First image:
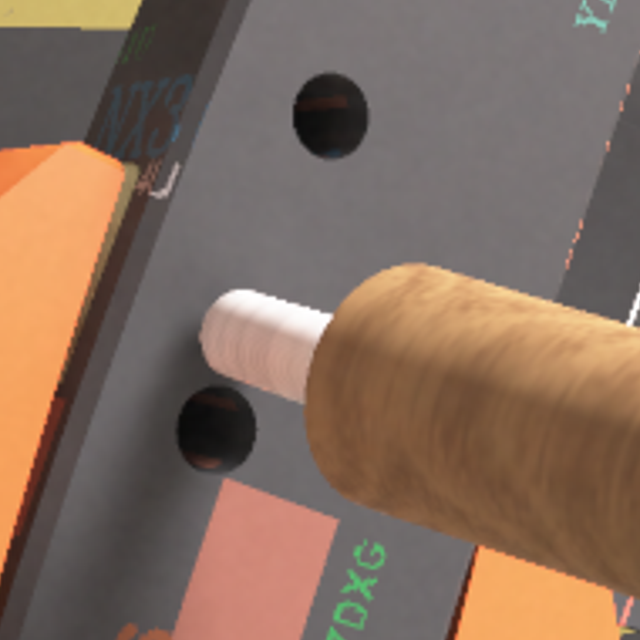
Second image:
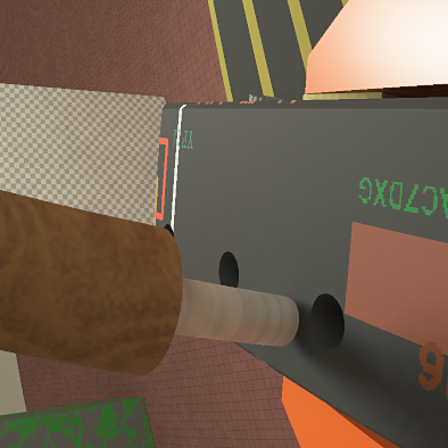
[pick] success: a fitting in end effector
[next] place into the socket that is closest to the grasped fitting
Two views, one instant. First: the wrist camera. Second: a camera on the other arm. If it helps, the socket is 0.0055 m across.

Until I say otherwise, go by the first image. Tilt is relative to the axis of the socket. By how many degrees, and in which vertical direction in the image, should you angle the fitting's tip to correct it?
6° down
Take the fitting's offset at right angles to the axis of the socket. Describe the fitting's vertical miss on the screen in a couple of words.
Too far up
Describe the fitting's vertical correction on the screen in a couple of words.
Move it down
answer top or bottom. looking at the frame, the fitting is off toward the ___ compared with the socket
top
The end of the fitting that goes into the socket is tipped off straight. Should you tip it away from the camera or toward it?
away
